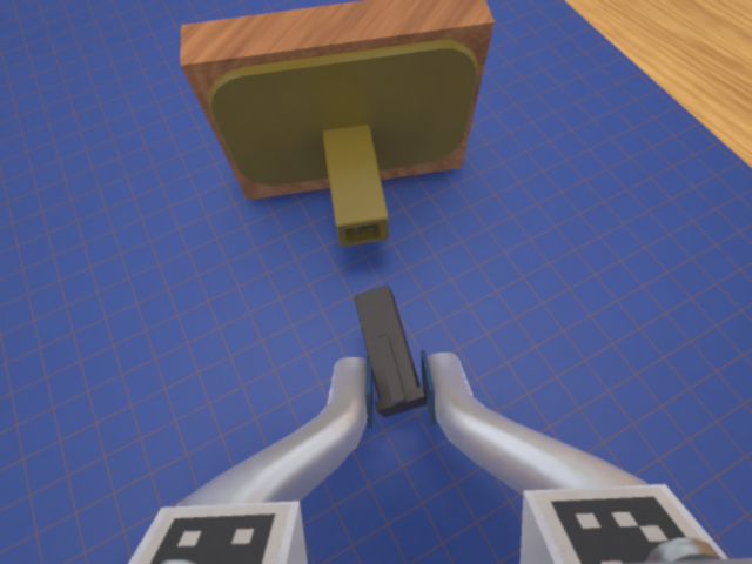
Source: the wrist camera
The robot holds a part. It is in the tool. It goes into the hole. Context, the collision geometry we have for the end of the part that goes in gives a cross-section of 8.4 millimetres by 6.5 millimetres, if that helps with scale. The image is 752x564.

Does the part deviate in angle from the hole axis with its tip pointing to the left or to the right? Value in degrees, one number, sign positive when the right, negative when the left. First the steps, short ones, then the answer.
Tip at [374, 295]
20 mm back along its center line: [395, 377]
If it were straight, that would be at [389, 381]
The difference has a component of 7.5 px to the right
At about 4.75 px/mm, that's 7.5 / 4.75 = 1.6 mm
Its tail end leans asin(1.6 / 20) = 5° that way, so its tip points to the left
Final answer: -5

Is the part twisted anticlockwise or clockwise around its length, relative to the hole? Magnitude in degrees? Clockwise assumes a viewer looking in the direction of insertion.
Anticlockwise, 12 deg

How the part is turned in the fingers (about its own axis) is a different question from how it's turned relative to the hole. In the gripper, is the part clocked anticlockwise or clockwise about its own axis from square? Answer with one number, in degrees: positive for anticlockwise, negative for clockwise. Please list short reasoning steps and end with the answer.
Across its tip, its midline runs from [356, 301] to [391, 290]
Square in the fingers, that would run from [356, 299] to [391, 291]
So it's rolled about 12° anticlockwise
Final answer: 12

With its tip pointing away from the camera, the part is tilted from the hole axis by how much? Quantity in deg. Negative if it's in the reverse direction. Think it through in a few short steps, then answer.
Tip at [374, 295]
20 mm back along its center line: [395, 377]
If it were straight, that would be at [389, 381]
The difference has a component of 1.9 px nearer to the camera
At about 1.01 px/mm, that's 1.9 / 1.01 = 1.9 mm
Its tail end leans asin(1.9 / 20) = 5° that way, so its tip points further from the camera
Final answer: 5

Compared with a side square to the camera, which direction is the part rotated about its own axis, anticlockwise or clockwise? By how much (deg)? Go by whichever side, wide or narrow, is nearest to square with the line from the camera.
Anticlockwise, 7 deg

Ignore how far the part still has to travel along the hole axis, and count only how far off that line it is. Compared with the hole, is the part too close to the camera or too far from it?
Too close

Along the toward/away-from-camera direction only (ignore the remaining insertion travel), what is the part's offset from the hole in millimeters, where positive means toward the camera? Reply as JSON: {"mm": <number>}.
{"mm": 3.6}
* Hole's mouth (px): [363, 233]
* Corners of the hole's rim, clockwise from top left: [344, 229], [380, 223], [381, 237], [347, 243]
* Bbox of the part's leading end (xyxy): [352, 283, 394, 307]
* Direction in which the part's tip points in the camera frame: [-0.23, -0.84, 0.50]
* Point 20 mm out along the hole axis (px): [376, 305]
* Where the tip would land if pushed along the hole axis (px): [361, 226]
